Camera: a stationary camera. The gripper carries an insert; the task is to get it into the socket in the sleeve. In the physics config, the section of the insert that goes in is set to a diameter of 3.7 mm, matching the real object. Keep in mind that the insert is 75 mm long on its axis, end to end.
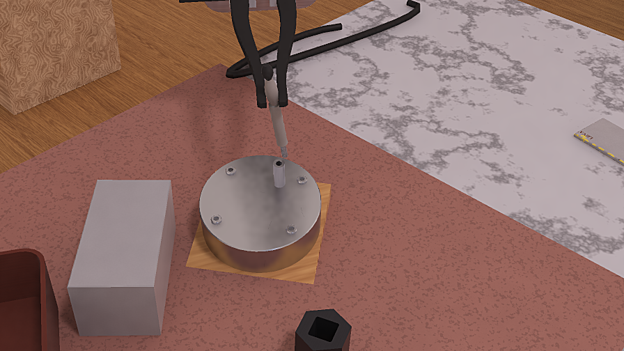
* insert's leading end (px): (285, 155)
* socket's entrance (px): (278, 163)
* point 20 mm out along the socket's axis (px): (278, 141)
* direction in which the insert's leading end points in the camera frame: [0.11, 0.63, 0.77]
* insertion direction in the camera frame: [-0.01, 0.64, 0.76]
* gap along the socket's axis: 2.2 mm
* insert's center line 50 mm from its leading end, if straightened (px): (283, 96)
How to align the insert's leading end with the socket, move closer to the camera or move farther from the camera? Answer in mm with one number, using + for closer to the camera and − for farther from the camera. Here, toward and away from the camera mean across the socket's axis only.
4.1
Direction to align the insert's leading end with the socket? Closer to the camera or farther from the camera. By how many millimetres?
closer, 4.1 mm
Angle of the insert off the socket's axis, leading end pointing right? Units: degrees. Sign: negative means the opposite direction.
7
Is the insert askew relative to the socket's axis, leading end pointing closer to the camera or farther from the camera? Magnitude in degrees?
farther, 1°
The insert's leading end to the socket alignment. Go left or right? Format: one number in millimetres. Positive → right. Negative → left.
-3.9
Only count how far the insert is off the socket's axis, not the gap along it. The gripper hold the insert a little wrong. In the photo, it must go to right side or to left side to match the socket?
Left side
